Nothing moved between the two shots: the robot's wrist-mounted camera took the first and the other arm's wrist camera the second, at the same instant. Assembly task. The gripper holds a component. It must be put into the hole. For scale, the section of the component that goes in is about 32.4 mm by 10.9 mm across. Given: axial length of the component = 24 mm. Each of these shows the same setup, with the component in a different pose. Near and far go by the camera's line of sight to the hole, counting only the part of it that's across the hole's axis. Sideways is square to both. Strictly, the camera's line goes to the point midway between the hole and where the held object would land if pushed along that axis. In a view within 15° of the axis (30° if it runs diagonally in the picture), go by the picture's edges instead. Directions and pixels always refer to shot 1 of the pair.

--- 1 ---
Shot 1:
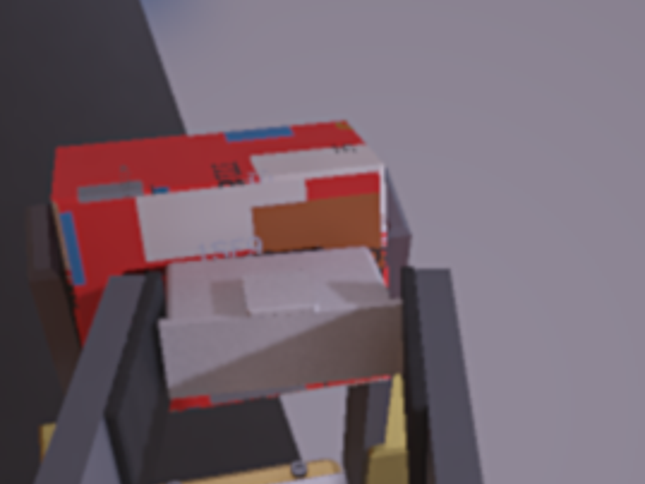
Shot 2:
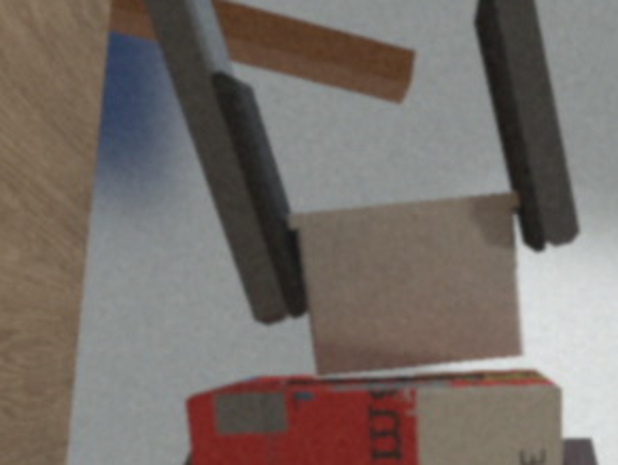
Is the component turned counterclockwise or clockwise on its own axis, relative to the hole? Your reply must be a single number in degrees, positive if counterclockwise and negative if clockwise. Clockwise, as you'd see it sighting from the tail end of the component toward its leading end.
-0.9
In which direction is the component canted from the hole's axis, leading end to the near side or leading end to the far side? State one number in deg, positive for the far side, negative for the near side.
+1.0
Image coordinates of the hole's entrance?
(228, 291)
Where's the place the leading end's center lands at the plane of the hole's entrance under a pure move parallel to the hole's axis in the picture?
(269, 281)

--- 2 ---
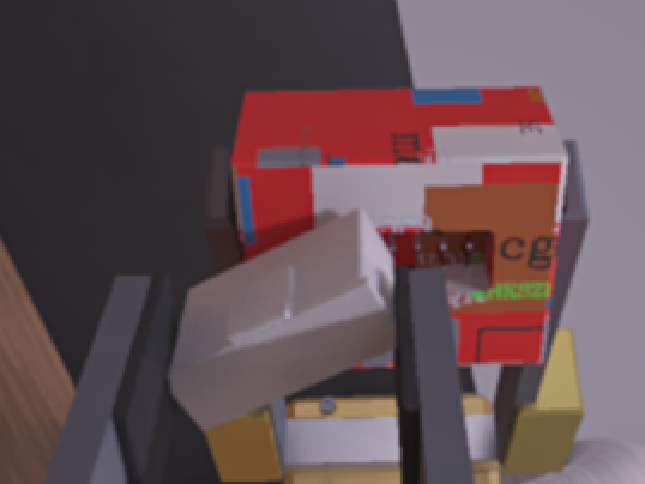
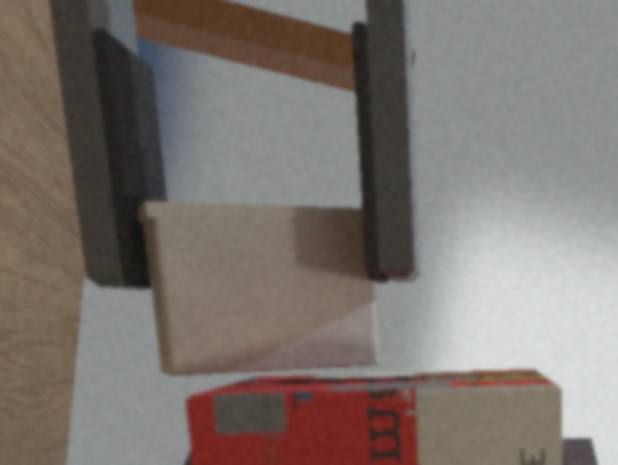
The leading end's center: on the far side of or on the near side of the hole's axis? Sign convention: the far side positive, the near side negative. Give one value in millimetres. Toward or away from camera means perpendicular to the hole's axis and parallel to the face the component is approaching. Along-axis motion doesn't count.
+1.1
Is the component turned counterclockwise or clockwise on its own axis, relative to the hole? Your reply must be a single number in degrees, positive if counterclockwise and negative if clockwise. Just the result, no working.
+26.6
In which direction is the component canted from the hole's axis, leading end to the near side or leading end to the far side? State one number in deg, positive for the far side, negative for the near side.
0.0
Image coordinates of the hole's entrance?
(392, 264)
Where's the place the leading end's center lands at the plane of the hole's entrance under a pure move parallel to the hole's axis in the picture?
(289, 268)

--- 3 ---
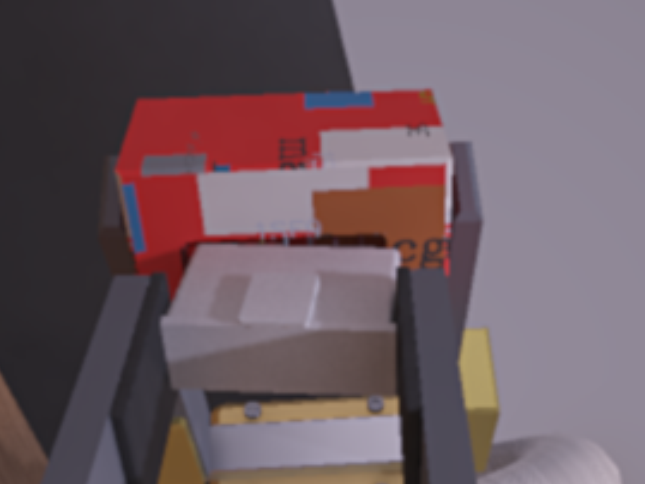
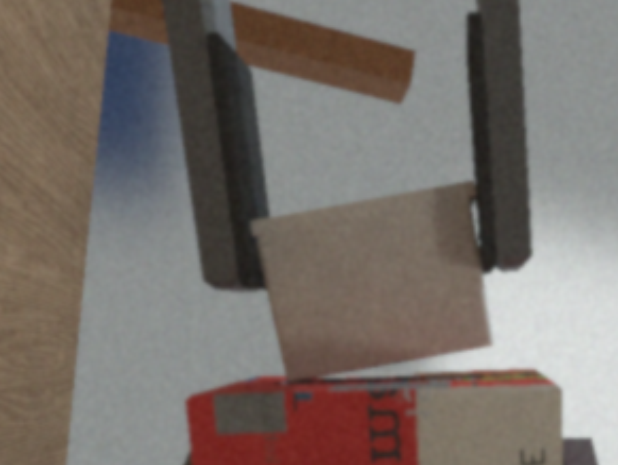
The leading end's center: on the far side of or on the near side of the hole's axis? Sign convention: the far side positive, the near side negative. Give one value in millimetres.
-0.3
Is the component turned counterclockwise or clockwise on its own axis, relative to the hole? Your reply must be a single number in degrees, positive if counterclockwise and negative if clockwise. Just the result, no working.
0.0
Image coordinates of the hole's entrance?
(285, 269)
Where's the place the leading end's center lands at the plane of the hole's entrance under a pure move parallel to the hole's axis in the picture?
(299, 267)

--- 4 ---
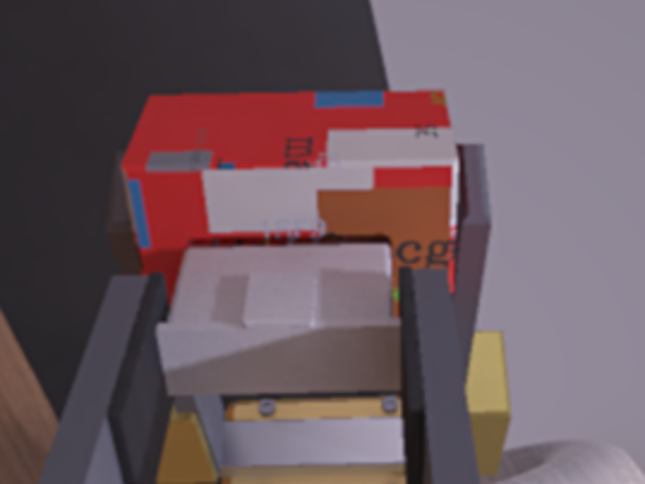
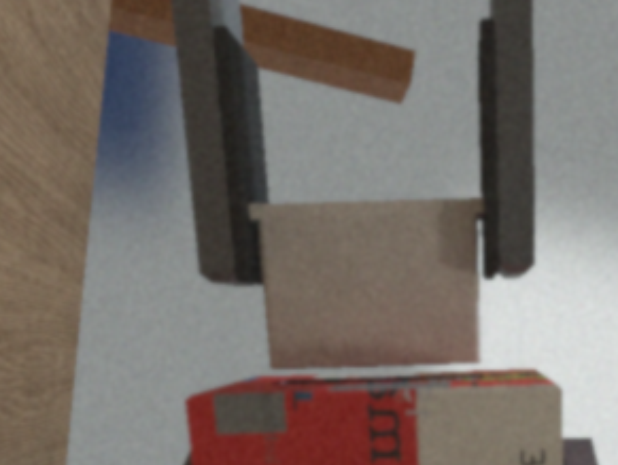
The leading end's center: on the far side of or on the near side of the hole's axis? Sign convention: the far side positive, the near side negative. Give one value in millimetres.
0.0
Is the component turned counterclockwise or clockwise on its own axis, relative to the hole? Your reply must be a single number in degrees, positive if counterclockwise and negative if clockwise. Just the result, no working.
0.0
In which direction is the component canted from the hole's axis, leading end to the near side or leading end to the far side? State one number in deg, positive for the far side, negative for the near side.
0.0
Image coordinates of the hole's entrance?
(290, 267)
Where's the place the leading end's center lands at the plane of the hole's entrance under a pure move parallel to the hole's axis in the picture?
(290, 267)

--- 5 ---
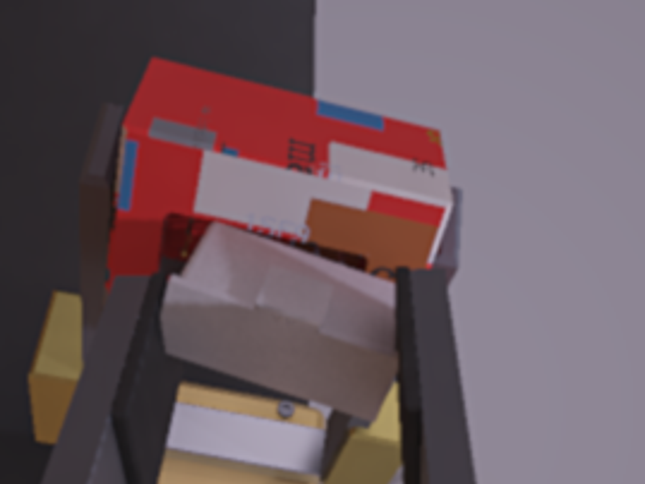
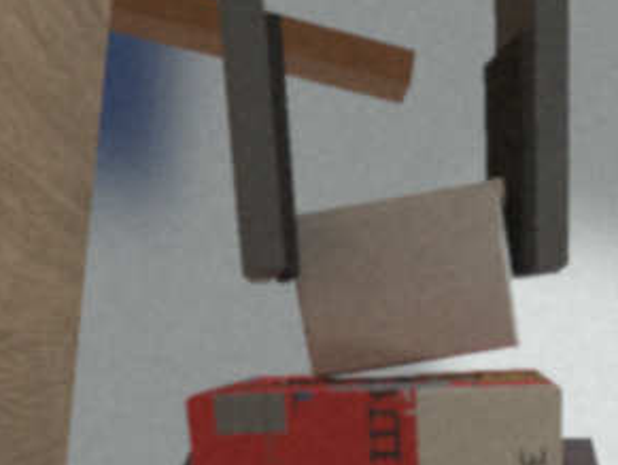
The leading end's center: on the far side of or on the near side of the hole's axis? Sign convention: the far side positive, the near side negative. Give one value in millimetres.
+0.9
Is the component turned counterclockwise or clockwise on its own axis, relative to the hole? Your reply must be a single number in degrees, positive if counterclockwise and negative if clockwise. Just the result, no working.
-3.8
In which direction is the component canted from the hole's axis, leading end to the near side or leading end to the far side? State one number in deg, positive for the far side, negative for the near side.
+5.2
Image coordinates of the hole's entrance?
(262, 264)
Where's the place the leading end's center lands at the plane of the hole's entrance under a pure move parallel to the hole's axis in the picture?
(300, 274)

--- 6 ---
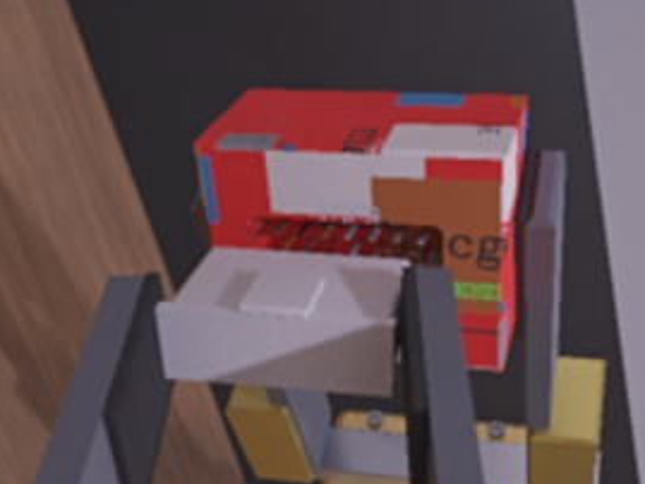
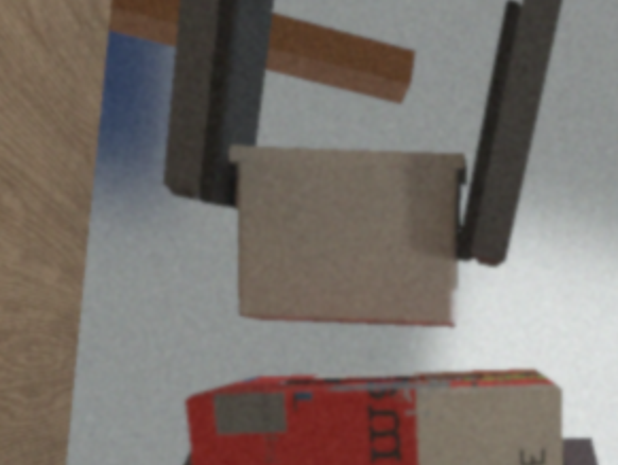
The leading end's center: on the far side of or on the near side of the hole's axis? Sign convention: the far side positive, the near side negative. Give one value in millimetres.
+3.1
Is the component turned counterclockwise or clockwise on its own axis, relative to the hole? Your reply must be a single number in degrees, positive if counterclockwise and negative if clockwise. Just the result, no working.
-2.4
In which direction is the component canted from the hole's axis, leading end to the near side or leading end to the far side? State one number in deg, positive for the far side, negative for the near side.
+5.0
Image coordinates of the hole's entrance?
(345, 253)
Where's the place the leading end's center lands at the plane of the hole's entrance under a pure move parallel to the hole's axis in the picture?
(324, 259)
